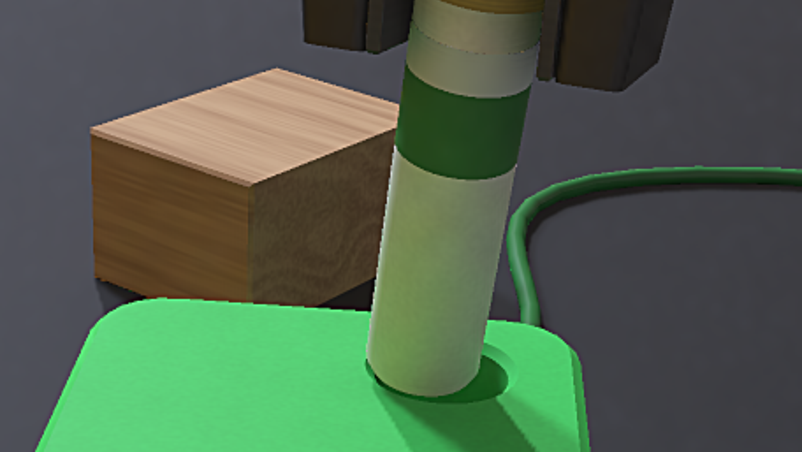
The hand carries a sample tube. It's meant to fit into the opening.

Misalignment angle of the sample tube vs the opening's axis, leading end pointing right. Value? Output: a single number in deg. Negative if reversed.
-4.4

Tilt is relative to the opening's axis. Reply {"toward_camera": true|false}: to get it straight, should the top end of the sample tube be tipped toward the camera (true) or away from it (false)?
{"toward_camera": false}

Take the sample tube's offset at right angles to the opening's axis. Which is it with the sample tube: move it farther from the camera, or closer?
Move it farther from the camera, 2 mm.

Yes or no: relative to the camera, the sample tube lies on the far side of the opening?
No

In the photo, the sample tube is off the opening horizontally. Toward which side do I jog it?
The right side

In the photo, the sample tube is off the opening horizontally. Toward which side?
The left side

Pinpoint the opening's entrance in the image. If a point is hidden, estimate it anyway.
(442,367)

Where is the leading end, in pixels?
(421,365)

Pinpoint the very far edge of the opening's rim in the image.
(443,338)

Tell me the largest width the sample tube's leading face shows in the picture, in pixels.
102 px

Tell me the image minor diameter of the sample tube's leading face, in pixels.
58 px

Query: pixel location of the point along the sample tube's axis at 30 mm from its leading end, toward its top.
(463,104)

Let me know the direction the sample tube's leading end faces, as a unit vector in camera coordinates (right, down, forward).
[-0.17, 0.81, 0.57]

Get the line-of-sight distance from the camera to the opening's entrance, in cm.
18.4 cm

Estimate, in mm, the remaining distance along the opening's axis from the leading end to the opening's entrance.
1 mm

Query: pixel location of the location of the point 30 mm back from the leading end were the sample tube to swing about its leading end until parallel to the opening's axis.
(440,84)

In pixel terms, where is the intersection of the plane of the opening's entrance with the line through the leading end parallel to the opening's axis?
(421,374)
